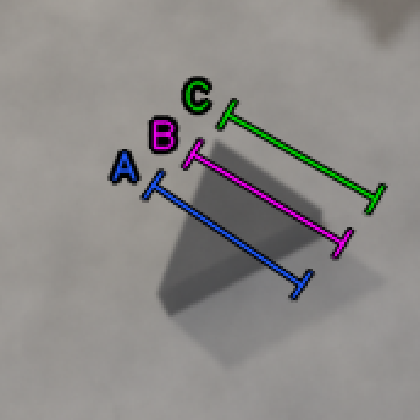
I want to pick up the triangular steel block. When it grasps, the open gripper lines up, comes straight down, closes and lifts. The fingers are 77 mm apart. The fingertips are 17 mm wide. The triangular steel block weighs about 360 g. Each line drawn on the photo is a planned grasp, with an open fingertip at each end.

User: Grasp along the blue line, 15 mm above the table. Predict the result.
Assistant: It's held firmly, and lifts cleanly.
